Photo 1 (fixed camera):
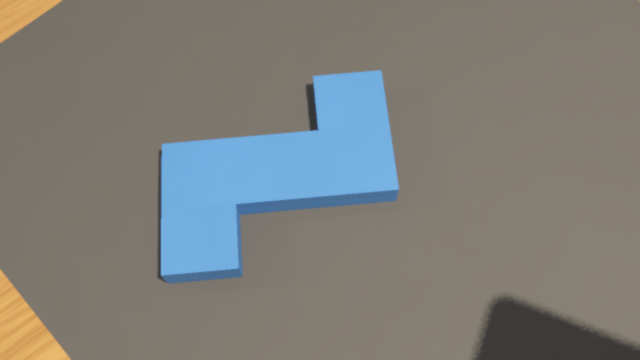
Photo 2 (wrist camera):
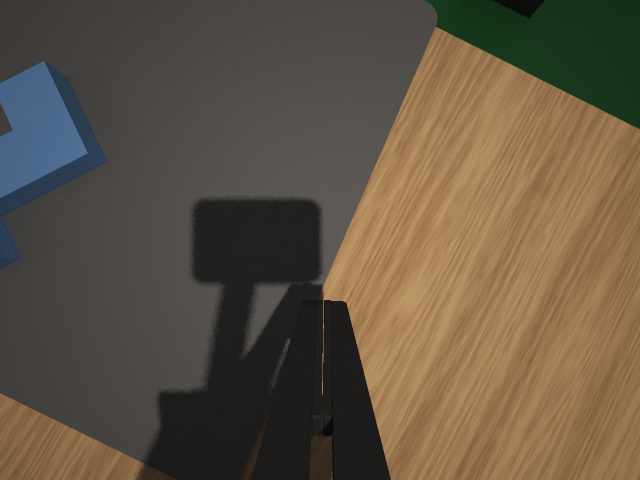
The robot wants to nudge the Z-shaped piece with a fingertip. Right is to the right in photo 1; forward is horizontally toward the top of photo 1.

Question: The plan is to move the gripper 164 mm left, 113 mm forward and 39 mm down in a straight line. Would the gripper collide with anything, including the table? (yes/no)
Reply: yes
